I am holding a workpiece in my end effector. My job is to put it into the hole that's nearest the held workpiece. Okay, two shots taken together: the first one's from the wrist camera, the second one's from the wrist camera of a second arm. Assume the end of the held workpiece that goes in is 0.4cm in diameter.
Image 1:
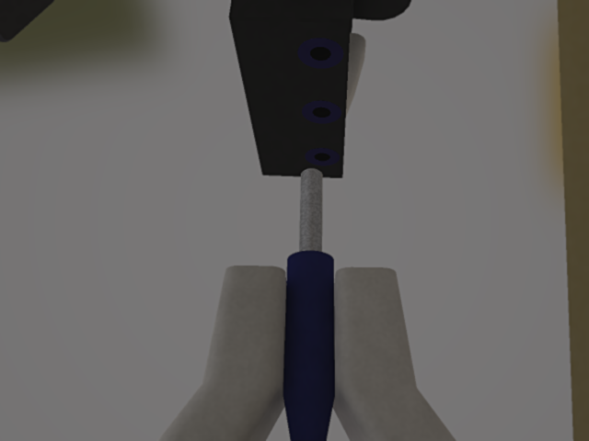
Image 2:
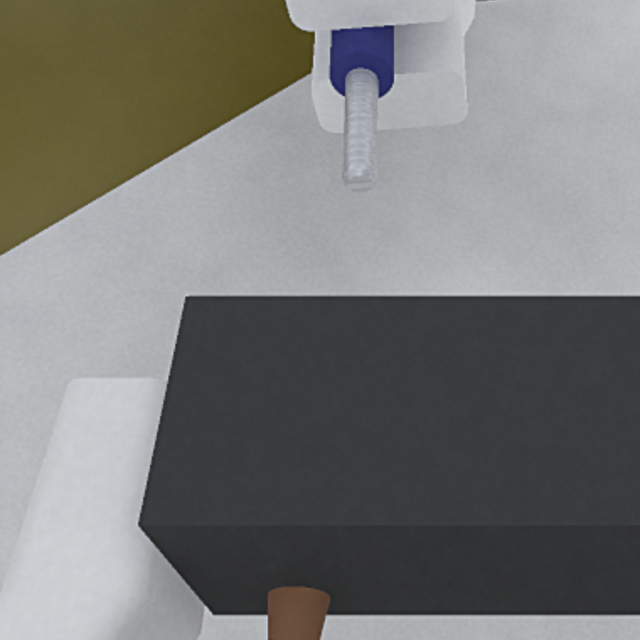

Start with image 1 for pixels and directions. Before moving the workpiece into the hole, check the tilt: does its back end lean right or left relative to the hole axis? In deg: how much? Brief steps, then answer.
Tip at [311, 172]
30 mm back along its center line: [309, 328]
If it were straight, that would be at [300, 331]
The difference has a component of 8.4 px right
At about 6.14 px/mm, that's 8.4 / 6.14 = 1.4 mm
Its back end leans asin(1.4 / 30) = 3° that way, so its tip points left
Final answer: Right, 3 degrees

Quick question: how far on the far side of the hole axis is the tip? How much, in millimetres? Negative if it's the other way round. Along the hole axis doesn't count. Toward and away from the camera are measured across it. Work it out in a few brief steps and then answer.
Image 1: tip at [311, 172], hole at [320, 53]
Image 2: tip at [359, 184], hole at [324, 387]
Let g be the gap along the axis, d the offset away from image 1's camera, and s the offset to the right in image 1
s ≈ -0.2 mm
In image 1 it looks 21.3 mm out along the axis: 0.77 g + 0.64 d = 21.3
In image 2 it looks 1.2 mm across the axis (right is positive): 0.96 d + 0.28 s = 1.2
Solving: g = 26.6 mm, d = 1.3 mm
Final answer: +1.3

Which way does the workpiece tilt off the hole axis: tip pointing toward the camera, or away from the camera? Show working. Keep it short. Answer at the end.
Tip at [311, 172]
30 mm back along its center line: [309, 328]
If it were straight, that would be at [300, 331]
The difference has a component of 3.5 px toward the camera
At about 1.44 px/mm, that's 3.5 / 1.44 = 2.4 mm
Its back end leans asin(2.4 / 30) = 5° that way, so its tip points away from the camera
Final answer: Away
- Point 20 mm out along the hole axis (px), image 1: [314, 138]
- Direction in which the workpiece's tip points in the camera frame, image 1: [0.02, -0.88, 0.48]
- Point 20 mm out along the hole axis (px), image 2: [343, 231]
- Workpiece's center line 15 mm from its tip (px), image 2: [361, 94]
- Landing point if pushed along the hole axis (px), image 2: [336, 386]
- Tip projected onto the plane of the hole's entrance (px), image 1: [319, 57]

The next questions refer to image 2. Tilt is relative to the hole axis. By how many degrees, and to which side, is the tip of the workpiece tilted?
4° to the right
